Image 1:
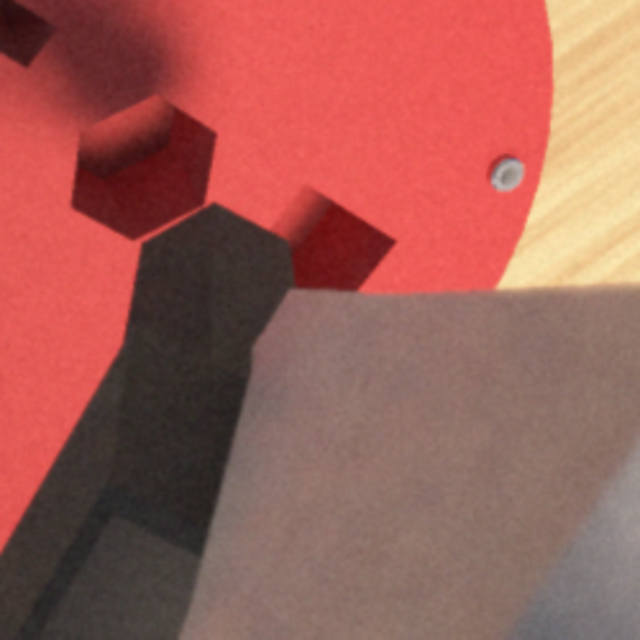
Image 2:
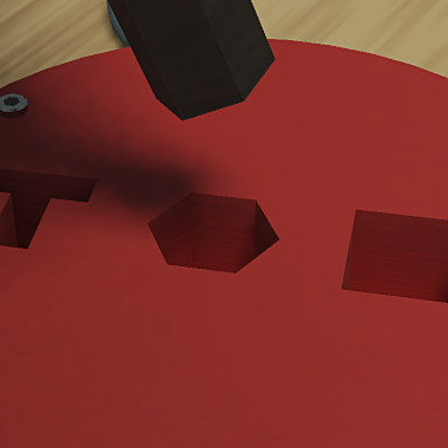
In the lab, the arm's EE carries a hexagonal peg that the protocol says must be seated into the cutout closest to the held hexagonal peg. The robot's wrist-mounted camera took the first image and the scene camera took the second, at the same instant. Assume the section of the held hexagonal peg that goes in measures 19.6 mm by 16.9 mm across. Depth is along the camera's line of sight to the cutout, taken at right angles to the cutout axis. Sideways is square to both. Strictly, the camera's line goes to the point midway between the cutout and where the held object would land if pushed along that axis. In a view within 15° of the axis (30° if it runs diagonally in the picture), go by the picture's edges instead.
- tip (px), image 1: (215, 281)
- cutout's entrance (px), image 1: (144, 169)
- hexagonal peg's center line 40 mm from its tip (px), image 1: (211, 491)
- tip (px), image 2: (214, 79)
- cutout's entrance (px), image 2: (212, 231)
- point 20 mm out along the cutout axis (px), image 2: (213, 132)
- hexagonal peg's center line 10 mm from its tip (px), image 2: (190, 25)
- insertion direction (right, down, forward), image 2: [0.04, 0.71, 0.70]
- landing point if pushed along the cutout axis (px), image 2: (213, 228)
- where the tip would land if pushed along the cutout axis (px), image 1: (148, 164)

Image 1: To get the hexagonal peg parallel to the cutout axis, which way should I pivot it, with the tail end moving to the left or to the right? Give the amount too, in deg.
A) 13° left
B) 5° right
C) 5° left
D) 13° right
D

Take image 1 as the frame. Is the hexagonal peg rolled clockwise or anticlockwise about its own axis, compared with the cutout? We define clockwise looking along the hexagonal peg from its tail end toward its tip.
anticlockwise

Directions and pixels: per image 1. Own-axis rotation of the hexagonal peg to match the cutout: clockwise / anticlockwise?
clockwise

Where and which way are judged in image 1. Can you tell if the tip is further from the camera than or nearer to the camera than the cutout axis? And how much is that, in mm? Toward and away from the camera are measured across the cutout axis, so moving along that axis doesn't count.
nearer, 0.4 mm

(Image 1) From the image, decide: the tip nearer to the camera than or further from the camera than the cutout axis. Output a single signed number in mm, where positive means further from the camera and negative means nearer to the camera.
-0.4

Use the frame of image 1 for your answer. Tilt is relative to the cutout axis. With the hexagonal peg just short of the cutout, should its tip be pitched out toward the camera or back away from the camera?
Out toward the camera

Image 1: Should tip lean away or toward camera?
toward

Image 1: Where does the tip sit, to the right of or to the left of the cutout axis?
right

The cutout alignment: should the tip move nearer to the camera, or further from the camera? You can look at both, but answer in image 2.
nearer

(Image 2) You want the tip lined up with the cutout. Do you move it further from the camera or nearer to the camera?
nearer
